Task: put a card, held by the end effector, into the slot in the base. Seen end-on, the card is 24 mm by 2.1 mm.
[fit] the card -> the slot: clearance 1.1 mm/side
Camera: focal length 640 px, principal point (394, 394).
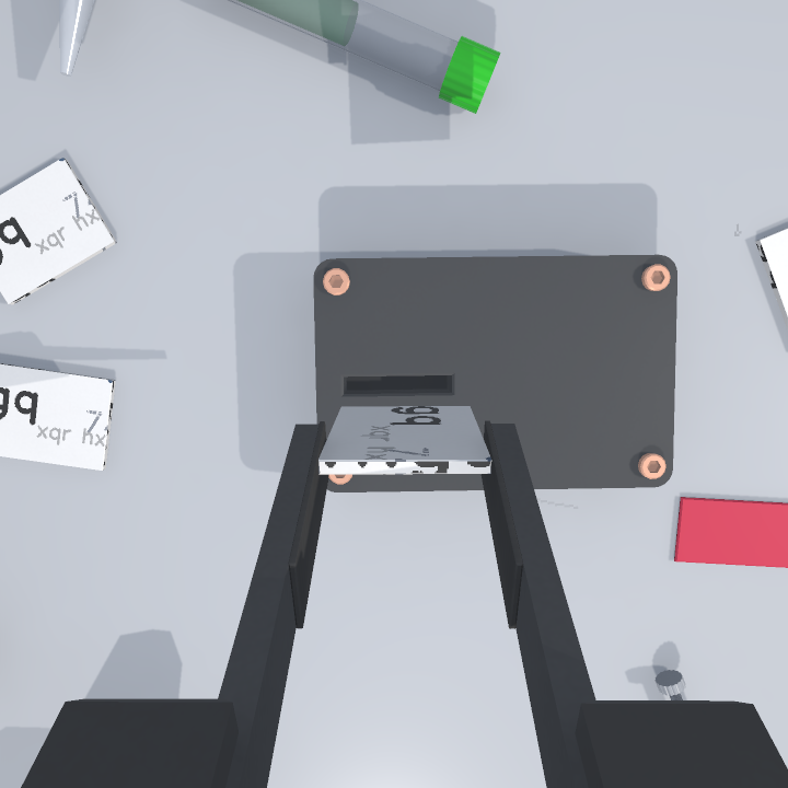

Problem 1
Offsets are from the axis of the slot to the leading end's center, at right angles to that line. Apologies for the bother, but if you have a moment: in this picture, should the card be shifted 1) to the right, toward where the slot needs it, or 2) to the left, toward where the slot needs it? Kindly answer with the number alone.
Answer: 2
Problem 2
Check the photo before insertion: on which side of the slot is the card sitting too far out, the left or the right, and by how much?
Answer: The right, 0.8 mm
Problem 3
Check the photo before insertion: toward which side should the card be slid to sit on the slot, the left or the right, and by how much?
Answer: The left, 0.8 mm
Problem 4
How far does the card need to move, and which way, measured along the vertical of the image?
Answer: 2.6 mm toward the top
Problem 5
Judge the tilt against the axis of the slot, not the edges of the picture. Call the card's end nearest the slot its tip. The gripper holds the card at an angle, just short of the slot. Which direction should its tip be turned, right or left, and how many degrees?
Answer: Left, 2 degrees
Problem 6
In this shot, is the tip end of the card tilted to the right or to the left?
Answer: It's tilted to the right.
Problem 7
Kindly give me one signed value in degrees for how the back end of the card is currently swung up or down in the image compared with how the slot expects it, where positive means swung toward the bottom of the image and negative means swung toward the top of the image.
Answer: +8°
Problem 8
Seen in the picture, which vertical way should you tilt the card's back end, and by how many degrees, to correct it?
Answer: Up, 8°
